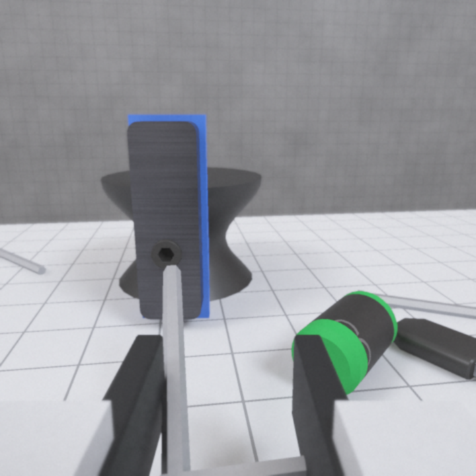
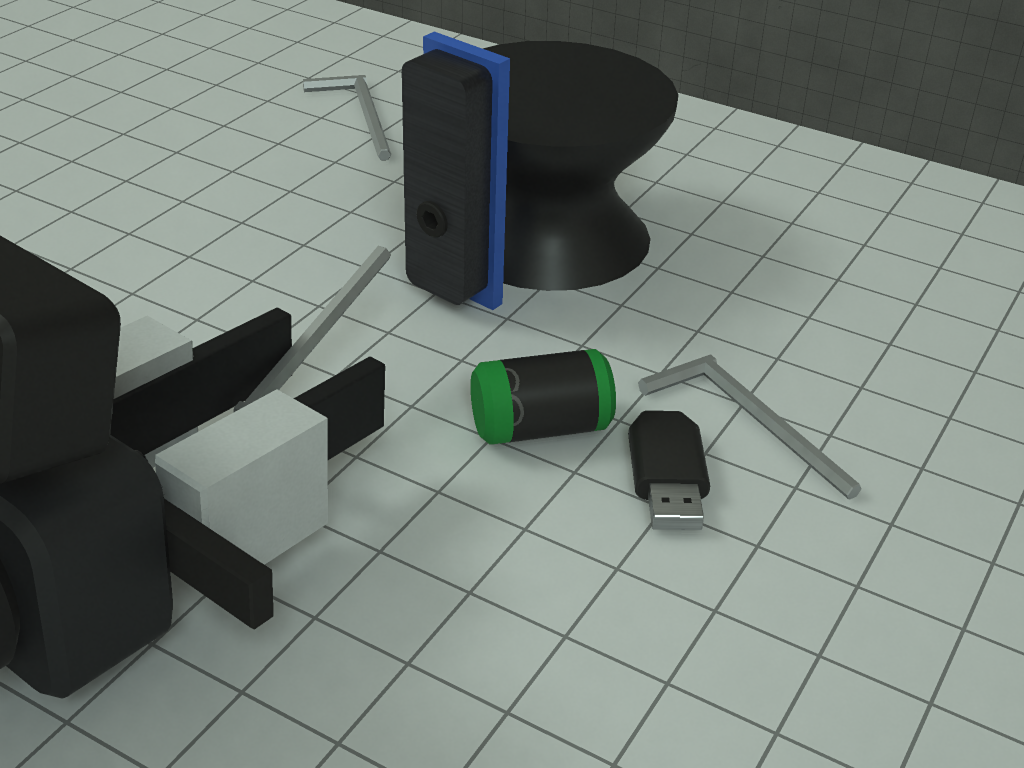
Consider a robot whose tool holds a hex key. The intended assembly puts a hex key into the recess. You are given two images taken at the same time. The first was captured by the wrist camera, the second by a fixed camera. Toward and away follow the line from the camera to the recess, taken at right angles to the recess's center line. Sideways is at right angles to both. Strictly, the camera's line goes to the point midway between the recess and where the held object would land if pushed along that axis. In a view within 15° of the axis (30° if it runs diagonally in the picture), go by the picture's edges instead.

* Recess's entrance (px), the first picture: (166, 255)
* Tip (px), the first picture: (172, 271)
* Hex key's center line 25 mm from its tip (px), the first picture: (173, 332)
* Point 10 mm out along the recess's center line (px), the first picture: (160, 265)
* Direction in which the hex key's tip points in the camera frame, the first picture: [-0.15, -0.51, 0.85]
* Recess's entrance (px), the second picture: (429, 220)
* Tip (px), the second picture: (384, 251)
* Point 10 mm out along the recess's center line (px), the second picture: (405, 234)
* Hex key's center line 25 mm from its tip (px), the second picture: (330, 314)
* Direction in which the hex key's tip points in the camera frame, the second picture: [0.49, -0.69, 0.53]
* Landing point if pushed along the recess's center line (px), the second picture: (446, 216)
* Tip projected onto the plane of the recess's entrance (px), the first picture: (183, 245)

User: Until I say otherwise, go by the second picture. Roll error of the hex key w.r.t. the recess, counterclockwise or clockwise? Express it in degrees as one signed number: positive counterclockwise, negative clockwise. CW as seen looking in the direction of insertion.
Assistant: 0

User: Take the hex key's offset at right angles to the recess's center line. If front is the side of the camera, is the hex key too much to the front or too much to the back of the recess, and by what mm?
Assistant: Too much to the front, 6.9 mm.

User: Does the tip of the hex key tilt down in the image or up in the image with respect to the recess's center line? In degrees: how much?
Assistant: 16° up

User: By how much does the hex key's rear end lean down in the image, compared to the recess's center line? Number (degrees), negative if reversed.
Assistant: 16

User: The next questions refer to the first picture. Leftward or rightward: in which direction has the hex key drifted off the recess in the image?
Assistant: Rightward
